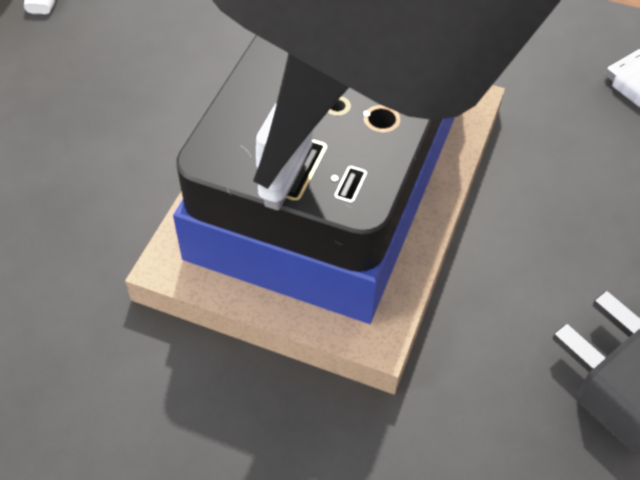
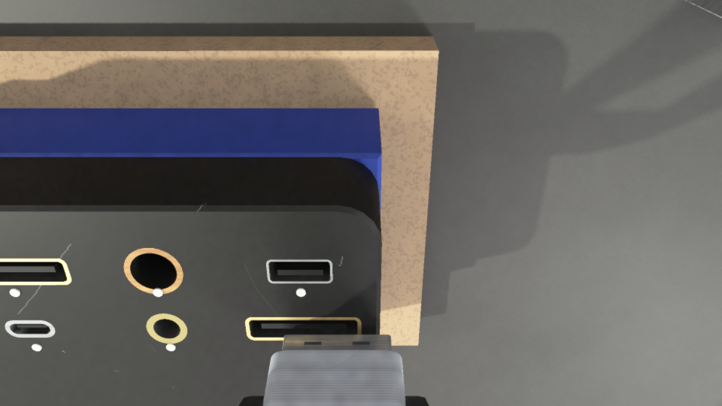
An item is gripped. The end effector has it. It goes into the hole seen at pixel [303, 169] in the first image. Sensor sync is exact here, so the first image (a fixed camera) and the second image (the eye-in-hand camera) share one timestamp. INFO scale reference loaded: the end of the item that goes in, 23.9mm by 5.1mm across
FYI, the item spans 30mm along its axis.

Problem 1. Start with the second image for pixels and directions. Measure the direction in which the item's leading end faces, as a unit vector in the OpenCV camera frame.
[0.00, -0.52, 0.86]
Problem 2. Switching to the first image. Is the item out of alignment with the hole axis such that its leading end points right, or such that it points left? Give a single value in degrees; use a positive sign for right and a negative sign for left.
0
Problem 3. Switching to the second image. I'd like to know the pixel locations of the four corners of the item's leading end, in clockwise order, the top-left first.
(283, 333), (391, 333), (390, 350), (285, 350)
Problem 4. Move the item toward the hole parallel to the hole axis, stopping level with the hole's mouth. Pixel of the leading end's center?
(337, 337)
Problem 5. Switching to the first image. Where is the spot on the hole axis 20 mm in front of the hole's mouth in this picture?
(303, 126)
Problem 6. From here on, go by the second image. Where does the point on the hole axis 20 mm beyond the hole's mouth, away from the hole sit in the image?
(295, 400)
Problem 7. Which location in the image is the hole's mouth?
(303, 328)
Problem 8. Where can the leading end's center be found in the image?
(337, 342)
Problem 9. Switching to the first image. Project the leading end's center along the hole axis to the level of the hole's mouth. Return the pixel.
(286, 183)
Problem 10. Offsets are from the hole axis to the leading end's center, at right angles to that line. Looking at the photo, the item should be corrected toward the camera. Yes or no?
No
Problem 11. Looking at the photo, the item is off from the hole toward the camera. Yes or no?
Yes
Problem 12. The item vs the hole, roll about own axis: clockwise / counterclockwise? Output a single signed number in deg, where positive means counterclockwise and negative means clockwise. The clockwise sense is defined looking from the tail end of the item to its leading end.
0
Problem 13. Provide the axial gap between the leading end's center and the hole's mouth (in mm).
1.3
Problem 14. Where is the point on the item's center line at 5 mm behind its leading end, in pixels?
(286, 170)
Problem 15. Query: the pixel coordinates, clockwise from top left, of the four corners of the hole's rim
(309, 140), (324, 145), (297, 199), (281, 194)
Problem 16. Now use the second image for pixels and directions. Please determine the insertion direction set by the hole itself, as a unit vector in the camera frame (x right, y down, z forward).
[0.00, -0.52, 0.85]
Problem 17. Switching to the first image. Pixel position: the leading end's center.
(286, 180)
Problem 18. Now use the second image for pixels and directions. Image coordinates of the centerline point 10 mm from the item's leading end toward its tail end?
(336, 376)
